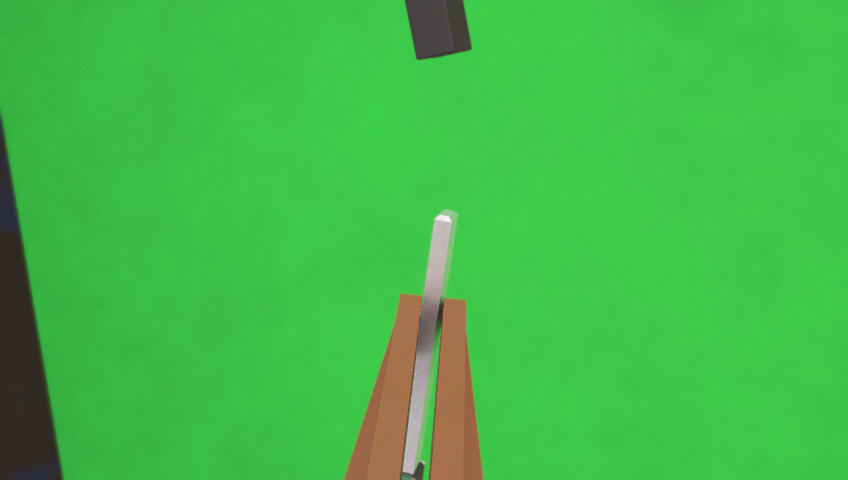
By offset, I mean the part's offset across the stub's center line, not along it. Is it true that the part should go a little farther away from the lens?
Yes

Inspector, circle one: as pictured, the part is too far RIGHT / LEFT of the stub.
Left

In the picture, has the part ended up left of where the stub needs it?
Yes

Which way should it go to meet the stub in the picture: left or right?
Right

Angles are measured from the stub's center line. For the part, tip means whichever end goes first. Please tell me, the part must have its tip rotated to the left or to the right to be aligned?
To the left.

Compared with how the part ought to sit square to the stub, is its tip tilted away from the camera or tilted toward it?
Toward it
